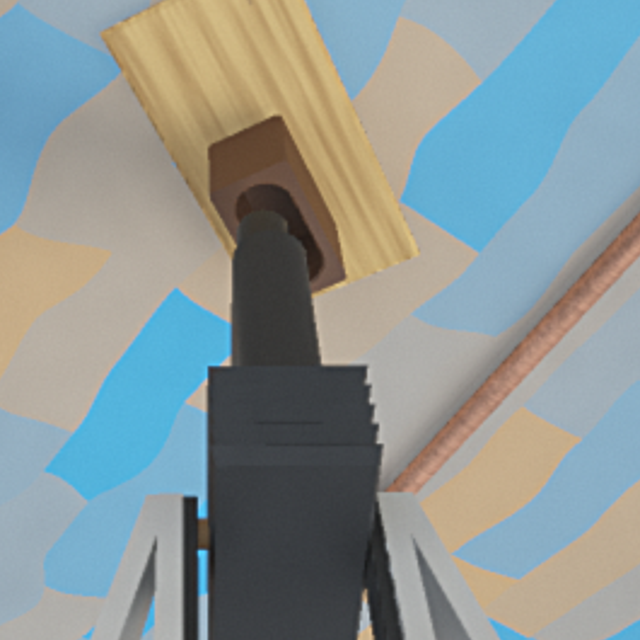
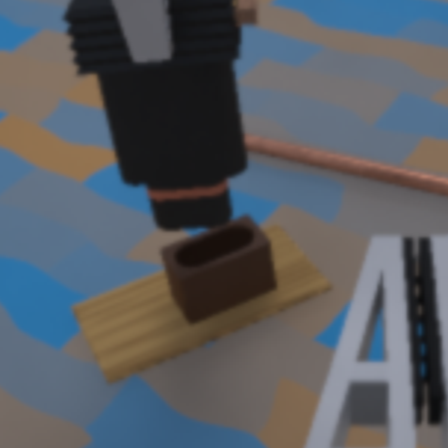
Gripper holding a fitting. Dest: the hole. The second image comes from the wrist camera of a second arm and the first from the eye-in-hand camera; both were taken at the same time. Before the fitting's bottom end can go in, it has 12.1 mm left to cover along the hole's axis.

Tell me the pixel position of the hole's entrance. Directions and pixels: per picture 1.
[279, 238]

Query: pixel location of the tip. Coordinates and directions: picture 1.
[261, 261]

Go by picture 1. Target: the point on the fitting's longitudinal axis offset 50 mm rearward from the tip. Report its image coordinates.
[281, 483]

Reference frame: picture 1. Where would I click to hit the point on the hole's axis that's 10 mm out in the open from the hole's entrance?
[283, 271]

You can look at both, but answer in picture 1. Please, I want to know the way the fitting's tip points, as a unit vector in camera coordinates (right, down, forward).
[0.01, -0.62, 0.78]

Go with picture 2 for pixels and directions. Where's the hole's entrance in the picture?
[214, 245]

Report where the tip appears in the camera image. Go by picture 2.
[194, 219]

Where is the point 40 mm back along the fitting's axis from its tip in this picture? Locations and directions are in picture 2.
[167, 81]

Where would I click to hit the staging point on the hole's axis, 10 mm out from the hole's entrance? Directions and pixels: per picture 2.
[209, 215]

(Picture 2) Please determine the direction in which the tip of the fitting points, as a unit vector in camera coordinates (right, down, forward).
[0.07, 0.83, 0.55]

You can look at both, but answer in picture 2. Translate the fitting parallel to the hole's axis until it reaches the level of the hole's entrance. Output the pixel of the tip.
[201, 256]

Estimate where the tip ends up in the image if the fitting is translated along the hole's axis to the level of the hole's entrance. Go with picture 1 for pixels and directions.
[257, 221]

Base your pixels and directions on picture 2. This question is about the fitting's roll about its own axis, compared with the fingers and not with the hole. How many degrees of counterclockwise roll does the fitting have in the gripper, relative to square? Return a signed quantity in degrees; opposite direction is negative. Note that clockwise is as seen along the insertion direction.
0

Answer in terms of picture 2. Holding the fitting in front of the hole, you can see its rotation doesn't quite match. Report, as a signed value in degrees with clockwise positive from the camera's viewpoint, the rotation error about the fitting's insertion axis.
+27 degrees

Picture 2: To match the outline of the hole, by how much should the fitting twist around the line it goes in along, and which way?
Anticlockwise, 27°.

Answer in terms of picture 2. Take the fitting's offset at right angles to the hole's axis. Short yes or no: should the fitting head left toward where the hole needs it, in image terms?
No

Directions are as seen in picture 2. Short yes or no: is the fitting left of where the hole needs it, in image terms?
Yes

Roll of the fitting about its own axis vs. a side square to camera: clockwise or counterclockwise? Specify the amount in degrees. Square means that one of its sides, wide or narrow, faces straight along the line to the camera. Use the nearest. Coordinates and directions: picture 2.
clockwise, 11°

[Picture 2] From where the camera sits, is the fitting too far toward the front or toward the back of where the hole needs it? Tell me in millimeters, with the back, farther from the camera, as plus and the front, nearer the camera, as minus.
-3 mm

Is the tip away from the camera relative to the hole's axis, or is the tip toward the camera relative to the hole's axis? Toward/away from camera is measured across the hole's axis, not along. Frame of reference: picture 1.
toward
